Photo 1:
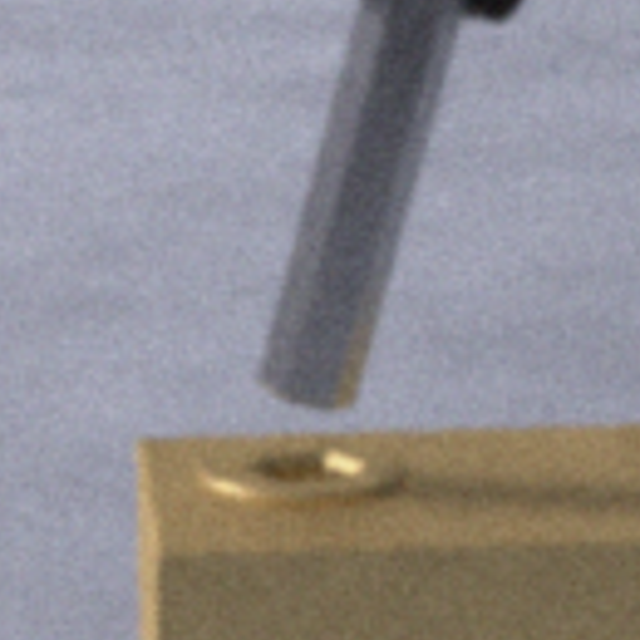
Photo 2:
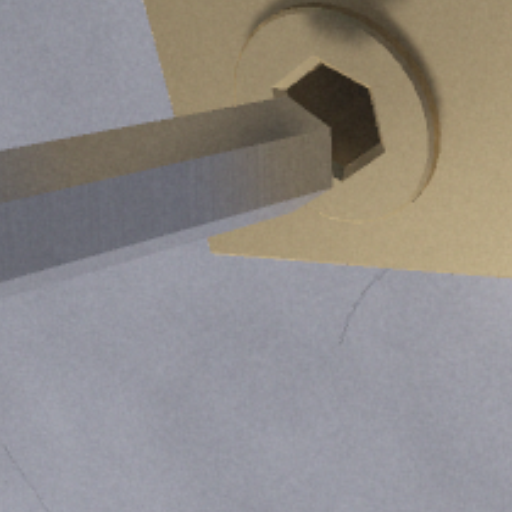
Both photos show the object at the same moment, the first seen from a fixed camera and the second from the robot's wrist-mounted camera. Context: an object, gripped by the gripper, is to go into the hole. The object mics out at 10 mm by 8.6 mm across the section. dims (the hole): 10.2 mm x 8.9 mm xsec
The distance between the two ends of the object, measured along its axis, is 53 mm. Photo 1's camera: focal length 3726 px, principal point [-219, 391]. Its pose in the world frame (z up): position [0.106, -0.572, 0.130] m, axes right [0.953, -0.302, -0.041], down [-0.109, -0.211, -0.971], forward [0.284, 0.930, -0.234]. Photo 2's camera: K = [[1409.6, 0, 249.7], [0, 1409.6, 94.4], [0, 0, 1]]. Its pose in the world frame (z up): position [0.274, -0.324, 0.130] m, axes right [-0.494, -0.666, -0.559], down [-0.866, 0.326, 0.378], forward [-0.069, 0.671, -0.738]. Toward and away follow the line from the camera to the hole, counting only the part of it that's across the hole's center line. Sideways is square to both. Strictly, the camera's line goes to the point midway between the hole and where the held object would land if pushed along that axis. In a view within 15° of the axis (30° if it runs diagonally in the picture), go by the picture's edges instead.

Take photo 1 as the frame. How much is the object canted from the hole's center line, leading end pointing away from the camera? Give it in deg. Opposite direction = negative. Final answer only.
-3
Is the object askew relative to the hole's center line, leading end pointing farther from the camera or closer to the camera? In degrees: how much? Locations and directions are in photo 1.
Closer, 3 degrees
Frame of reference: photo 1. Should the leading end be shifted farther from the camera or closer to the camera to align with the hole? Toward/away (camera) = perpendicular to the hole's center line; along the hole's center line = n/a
Farther
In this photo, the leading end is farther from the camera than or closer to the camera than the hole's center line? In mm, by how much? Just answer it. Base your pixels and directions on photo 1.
Closer, 1.2 mm
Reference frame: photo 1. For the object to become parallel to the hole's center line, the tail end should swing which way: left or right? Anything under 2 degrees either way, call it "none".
Left
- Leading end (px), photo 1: [304, 398]
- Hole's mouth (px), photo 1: [303, 467]
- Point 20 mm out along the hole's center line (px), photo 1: [302, 270]
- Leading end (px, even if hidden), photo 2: [294, 153]
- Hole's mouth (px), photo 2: [327, 119]
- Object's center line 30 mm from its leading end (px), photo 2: [31, 217]
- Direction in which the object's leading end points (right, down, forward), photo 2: [0.62, -0.11, 0.77]
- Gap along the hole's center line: 7.4 mm
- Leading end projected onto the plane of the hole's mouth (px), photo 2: [338, 119]
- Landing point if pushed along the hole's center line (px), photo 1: [304, 470]
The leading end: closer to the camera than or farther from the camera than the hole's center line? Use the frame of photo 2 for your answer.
Closer
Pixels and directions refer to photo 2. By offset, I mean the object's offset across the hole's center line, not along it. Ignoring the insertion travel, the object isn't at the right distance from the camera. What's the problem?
It's too close to the camera.
